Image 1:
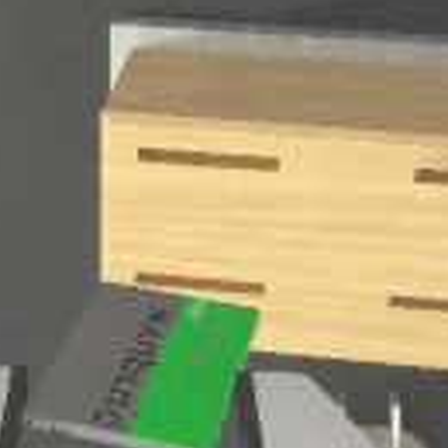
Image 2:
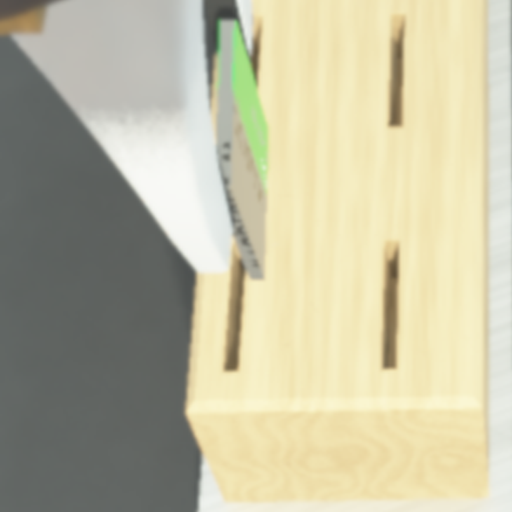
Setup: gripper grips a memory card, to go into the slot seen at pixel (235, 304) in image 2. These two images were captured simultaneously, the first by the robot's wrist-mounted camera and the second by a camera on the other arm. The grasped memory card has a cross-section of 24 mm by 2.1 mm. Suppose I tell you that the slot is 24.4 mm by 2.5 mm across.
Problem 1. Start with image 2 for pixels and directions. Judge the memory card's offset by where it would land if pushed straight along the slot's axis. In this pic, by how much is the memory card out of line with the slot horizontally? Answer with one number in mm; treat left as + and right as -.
-8 mm
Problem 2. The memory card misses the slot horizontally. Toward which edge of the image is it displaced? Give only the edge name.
right
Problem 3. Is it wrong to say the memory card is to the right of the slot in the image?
No
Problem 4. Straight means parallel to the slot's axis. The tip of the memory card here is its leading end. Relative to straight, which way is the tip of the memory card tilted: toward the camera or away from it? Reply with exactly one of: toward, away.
away
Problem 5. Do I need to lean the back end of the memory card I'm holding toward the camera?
No.
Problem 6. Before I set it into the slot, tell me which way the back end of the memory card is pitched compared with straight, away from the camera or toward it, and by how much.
Toward the camera by 9°
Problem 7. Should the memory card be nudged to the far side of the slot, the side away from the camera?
Yes
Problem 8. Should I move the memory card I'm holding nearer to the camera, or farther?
I should move it farther.
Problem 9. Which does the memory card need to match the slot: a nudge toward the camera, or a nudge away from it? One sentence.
It needs a nudge away from the camera.
